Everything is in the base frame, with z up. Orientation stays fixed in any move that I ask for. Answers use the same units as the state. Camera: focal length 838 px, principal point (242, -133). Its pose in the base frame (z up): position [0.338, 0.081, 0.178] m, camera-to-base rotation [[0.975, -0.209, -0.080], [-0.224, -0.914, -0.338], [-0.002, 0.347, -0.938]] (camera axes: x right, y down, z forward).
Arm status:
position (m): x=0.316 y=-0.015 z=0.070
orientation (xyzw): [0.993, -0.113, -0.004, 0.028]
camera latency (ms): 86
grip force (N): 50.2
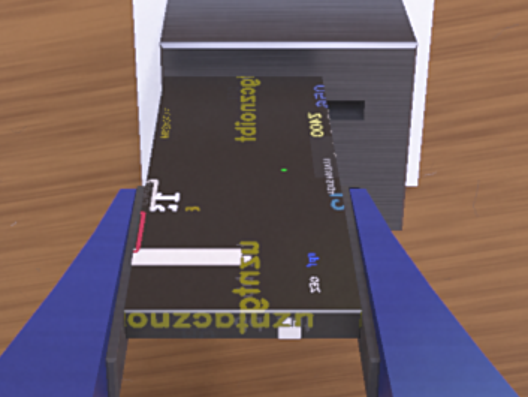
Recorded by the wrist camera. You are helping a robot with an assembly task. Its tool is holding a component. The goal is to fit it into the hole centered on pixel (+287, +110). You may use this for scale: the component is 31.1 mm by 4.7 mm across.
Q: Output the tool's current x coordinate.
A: 0.316
